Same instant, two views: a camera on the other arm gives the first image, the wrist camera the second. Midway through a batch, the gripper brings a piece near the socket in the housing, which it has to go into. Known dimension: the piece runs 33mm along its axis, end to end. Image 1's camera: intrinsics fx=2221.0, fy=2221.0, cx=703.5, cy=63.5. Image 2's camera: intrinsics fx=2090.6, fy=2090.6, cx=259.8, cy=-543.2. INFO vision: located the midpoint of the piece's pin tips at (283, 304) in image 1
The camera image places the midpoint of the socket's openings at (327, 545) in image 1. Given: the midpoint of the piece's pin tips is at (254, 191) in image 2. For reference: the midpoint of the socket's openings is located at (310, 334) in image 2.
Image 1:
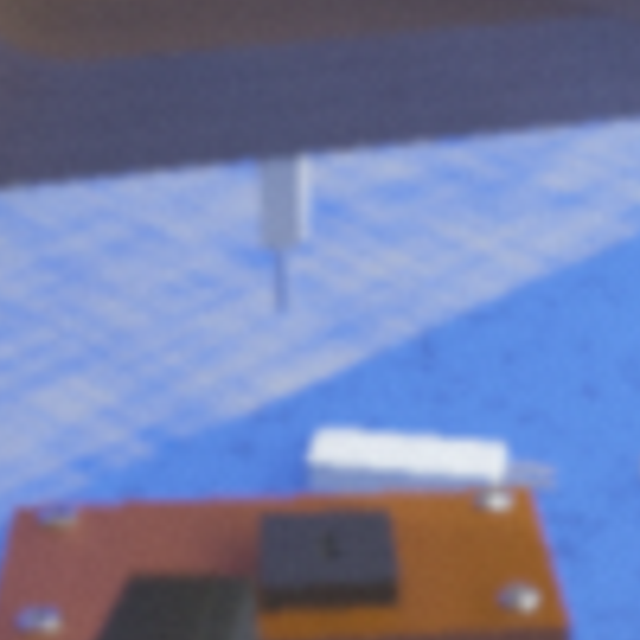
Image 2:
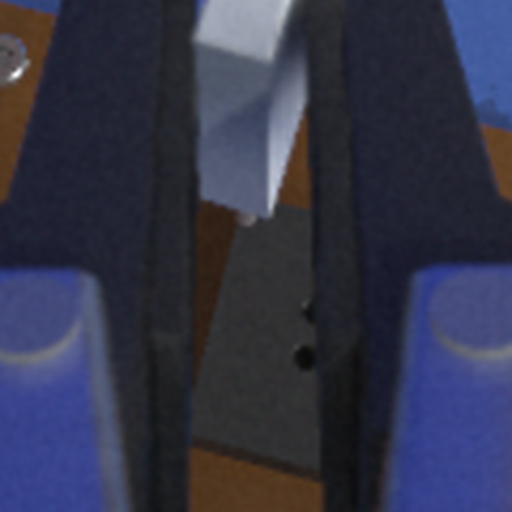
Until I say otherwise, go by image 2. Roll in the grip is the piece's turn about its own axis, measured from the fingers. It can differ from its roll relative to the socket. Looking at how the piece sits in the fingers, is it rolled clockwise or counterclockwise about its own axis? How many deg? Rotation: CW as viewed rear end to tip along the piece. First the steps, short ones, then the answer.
Across its tip, its midline runs from (244, 188) to (263, 194)
Square in the fingers, that would run from (244, 191) to (263, 191)
So it's rolled about 18° clockwise
=> clockwise, 18 deg

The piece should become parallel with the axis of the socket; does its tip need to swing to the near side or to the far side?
near side

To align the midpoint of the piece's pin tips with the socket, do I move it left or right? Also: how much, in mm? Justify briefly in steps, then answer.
Tip at (254, 191), socket at (310, 334)
Gap along the axis ≈ 29.6 mm
Pushed straight in, it lands at (242, 329)
Its miss has a component of 68.2 px left
Scale that way ≈ 12.78 px/mm
Offset = 68.2 / 12.78 = 5.3 mm
=> right, 5.3 mm

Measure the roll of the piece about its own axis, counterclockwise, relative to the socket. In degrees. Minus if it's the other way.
-3
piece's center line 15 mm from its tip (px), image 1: (280, 175)
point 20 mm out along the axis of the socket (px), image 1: (330, 381)
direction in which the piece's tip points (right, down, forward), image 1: [-0.03, 0.96, 0.26]
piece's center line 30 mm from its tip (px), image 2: (252, 7)
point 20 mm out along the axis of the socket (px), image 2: (324, 246)
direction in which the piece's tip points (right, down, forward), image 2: [0.00, 0.62, 0.79]
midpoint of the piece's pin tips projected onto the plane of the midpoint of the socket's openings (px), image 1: (281, 551)
